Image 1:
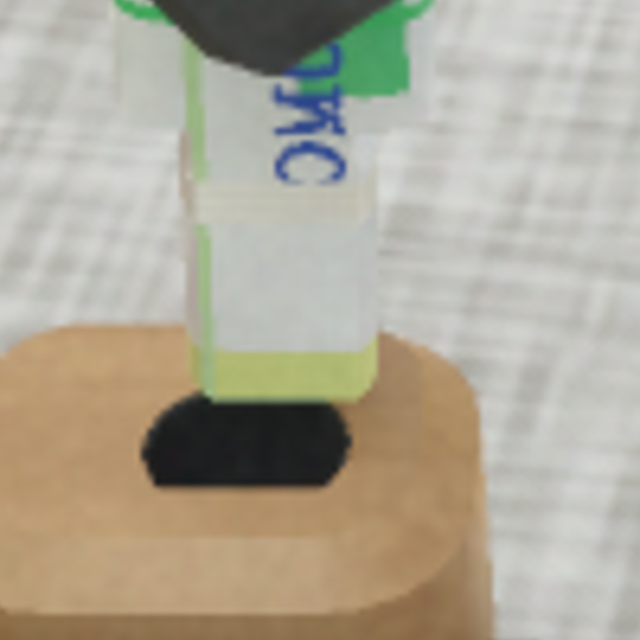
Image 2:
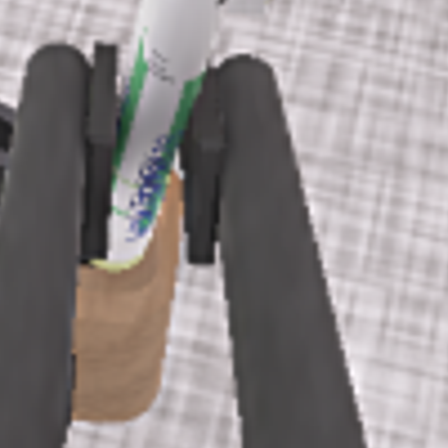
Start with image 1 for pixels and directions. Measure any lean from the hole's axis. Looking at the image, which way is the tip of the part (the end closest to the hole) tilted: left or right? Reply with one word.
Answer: left

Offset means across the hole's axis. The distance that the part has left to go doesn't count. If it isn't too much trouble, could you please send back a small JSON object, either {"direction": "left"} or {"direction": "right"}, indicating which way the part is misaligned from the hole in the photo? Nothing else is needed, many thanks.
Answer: {"direction": "right"}

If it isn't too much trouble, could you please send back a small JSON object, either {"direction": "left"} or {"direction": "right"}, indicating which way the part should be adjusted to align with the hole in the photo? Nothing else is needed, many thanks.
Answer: {"direction": "left"}

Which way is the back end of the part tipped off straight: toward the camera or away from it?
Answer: The back end is tipped away from the camera.

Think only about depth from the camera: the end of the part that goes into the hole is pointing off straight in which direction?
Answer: Toward the camera

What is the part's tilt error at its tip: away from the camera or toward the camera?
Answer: The tip is off by 5° toward the camera.

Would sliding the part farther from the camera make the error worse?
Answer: Yes

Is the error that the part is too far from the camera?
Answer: Yes
